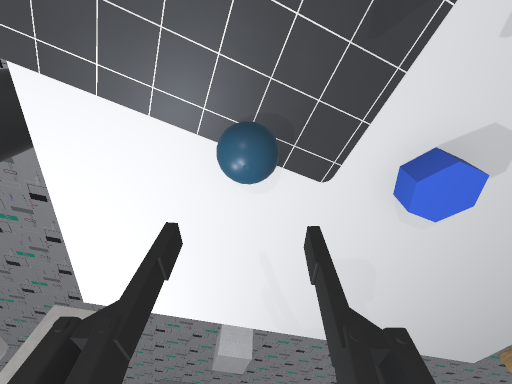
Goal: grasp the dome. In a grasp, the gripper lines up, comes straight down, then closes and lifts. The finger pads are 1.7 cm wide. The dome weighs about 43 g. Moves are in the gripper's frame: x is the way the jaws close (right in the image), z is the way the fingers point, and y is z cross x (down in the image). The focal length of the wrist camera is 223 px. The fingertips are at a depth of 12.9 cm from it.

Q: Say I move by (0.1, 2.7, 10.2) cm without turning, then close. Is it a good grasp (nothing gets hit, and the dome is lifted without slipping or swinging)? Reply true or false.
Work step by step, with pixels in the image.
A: Open fingertips: (216, 182) and (287, 183)
Their height above the table: 2.0 cm
Way in: clear.
The fingers overlap it by 0.8 cm from their tips.
They meet a corner or a slope.
That's too steep for friction to hold.
Answer: false
